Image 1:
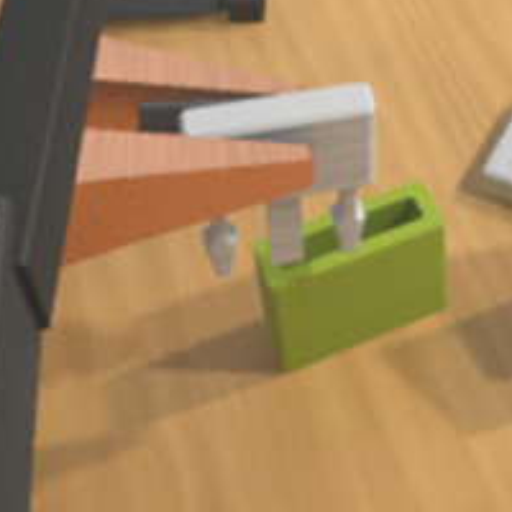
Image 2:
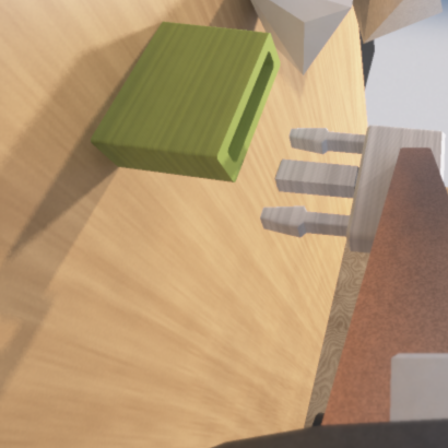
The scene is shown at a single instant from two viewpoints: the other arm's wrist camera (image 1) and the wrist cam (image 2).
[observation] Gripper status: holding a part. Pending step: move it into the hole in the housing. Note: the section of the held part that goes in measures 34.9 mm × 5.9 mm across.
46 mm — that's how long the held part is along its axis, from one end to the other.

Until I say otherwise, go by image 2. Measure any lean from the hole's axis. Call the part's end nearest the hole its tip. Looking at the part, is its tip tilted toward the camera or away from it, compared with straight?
toward
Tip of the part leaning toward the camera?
Yes
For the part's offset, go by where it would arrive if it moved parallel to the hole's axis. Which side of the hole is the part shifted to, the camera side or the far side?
The camera side, 1.7 mm.
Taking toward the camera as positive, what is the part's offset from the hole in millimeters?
1.7 mm
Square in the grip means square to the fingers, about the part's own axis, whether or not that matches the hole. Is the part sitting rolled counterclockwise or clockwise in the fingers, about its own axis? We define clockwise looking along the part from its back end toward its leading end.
Counterclockwise
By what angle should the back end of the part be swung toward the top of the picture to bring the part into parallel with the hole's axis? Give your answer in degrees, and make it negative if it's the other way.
-2
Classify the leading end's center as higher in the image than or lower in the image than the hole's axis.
Lower
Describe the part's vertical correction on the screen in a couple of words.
Move it up
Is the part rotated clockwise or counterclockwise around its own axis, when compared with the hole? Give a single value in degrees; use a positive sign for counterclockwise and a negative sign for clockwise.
-10
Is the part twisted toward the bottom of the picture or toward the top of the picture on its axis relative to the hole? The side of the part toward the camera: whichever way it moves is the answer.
Up
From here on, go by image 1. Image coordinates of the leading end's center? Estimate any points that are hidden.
(285, 253)
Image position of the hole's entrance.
(349, 232)
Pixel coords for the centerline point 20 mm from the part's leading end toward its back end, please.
(282, 194)
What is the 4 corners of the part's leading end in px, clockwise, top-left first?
(213, 256), (352, 230), (357, 251), (216, 278)
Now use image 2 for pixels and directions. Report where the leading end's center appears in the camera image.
(278, 175)
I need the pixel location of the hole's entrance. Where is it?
(253, 104)
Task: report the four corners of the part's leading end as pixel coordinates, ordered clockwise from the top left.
(291, 127), (294, 140), (264, 229), (259, 217)
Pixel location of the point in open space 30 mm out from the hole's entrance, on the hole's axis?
(354, 116)
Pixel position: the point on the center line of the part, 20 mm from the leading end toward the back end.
(349, 181)
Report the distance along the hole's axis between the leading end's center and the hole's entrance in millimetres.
11.2 mm
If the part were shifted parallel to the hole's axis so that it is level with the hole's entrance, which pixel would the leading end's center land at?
(240, 170)
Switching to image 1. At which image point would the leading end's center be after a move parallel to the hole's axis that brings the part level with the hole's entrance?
(290, 284)
